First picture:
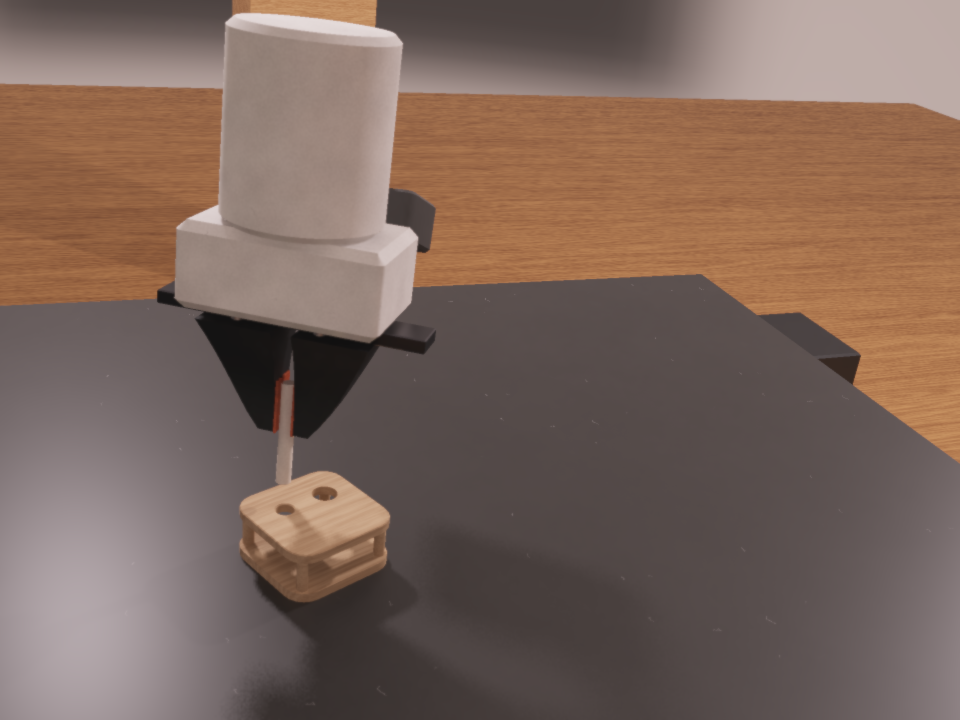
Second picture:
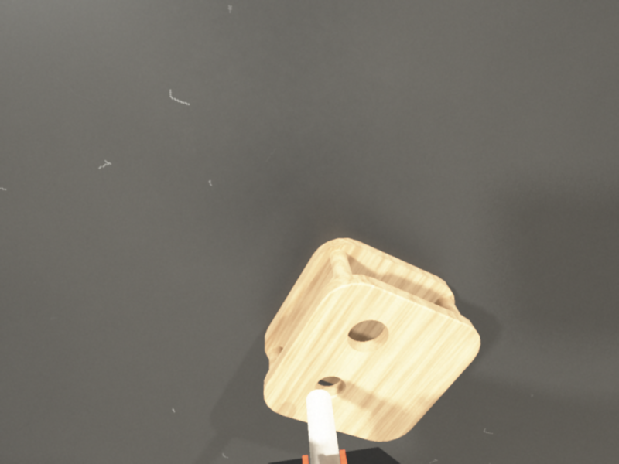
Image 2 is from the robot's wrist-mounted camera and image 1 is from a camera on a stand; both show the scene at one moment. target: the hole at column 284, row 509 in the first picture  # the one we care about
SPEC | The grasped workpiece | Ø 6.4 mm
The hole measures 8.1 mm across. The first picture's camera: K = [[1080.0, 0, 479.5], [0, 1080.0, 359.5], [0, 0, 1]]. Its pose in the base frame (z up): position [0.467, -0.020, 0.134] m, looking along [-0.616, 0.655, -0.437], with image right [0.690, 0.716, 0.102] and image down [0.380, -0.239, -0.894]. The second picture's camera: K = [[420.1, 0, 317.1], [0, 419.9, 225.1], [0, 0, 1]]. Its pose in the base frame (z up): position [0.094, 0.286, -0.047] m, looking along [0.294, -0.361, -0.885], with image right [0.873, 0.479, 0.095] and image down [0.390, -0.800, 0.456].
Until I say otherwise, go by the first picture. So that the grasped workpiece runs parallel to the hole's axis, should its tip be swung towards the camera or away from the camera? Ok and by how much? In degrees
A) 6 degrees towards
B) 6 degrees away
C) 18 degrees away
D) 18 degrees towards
B
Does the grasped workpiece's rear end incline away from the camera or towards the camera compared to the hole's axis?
away
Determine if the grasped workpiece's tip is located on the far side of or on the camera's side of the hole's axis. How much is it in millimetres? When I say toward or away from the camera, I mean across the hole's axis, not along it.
far side, 7.6 mm
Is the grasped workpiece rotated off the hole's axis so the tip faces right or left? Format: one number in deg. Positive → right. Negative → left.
-2
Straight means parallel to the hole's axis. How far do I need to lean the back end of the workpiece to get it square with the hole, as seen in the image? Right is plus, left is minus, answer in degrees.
-2°
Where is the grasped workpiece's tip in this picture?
(283, 482)
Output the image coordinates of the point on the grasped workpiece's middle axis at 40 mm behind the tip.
(288, 395)
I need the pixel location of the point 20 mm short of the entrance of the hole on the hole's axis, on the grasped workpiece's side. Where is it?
(286, 469)
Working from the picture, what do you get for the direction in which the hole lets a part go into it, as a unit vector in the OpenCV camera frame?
[-0.10, 0.89, 0.44]
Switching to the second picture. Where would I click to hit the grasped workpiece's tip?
(318, 398)
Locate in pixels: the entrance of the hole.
(330, 387)
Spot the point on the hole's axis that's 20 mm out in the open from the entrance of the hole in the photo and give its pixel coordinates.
(340, 452)
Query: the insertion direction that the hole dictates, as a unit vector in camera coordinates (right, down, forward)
[-0.10, -0.46, 0.89]
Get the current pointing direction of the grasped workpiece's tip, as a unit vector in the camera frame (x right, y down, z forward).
[-0.08, -0.35, 0.93]
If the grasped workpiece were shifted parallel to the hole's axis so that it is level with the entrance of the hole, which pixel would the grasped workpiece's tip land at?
(315, 372)
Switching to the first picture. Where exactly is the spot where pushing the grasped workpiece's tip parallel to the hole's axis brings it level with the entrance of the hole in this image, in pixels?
(282, 499)
